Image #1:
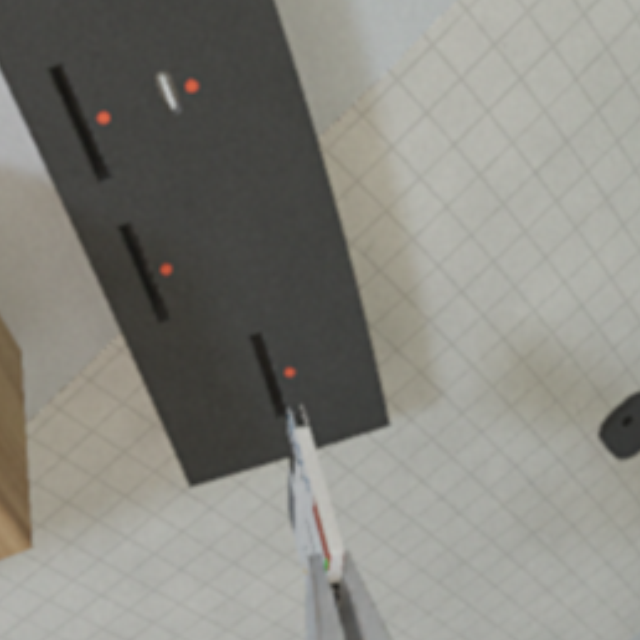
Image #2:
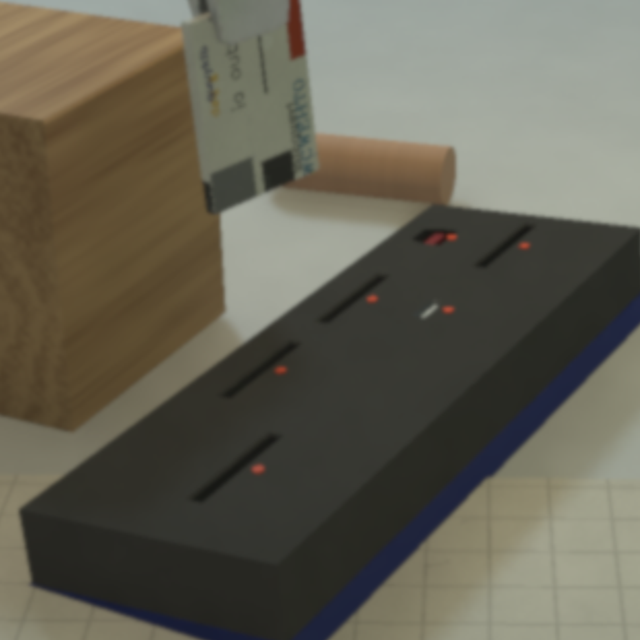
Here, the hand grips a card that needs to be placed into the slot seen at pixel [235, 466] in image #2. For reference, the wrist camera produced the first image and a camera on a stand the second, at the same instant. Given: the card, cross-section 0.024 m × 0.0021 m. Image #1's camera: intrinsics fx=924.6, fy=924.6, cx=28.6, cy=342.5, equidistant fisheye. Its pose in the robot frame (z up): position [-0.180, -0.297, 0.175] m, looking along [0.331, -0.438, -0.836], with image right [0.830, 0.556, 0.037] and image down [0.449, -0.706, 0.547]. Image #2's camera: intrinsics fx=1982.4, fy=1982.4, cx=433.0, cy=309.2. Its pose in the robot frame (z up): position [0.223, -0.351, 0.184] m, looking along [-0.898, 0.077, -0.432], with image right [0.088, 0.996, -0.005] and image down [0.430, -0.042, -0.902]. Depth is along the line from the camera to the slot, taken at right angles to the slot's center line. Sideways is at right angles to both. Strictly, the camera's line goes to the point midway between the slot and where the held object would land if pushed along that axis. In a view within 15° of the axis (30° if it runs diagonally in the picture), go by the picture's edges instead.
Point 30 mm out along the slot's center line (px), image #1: (295, 471)
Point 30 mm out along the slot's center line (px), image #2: (214, 302)

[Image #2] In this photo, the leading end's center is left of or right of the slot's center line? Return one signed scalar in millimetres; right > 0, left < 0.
10

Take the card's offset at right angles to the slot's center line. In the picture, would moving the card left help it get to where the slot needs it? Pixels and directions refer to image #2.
Yes
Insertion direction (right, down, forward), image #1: [0.04, -0.57, 0.82]
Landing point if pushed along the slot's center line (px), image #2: (291, 425)

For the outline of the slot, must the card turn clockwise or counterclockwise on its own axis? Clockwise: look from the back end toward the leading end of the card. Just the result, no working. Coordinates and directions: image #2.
Counterclockwise

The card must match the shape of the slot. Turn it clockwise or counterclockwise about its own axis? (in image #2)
Counterclockwise
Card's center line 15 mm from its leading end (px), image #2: (253, 104)
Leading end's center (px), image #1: (294, 458)
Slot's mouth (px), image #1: (270, 377)

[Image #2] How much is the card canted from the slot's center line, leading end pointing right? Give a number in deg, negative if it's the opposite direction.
0.3
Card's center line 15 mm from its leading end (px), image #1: (311, 522)
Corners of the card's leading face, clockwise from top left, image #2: (206, 213), (310, 167), (319, 169), (215, 215)

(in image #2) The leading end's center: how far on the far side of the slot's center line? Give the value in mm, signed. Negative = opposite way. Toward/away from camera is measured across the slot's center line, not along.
13

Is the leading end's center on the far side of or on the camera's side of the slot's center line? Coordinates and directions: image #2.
Far side
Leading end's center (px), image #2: (264, 191)
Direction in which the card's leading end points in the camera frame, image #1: [0.03, -0.58, 0.81]

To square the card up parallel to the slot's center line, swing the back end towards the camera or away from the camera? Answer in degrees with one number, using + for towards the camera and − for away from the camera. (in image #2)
-0.6
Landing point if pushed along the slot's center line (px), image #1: (254, 318)

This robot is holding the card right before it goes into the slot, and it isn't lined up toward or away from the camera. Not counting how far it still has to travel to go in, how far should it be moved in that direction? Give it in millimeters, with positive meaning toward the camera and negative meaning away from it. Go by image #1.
-16 mm

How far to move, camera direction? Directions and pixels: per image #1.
16 mm away from the camera.
